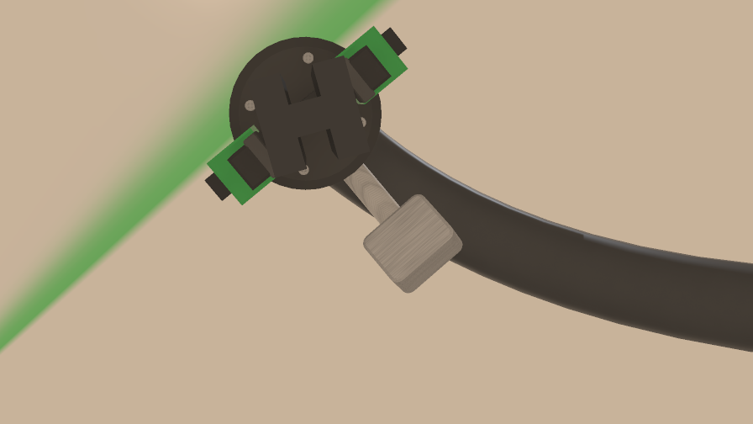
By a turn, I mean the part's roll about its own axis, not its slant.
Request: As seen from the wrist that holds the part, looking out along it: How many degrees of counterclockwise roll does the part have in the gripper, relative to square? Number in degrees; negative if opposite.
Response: 24.0
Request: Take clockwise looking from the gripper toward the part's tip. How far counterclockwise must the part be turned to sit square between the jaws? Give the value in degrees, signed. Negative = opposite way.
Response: -24.0
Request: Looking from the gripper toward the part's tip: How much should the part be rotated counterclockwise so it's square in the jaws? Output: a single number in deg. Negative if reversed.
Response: -24.0
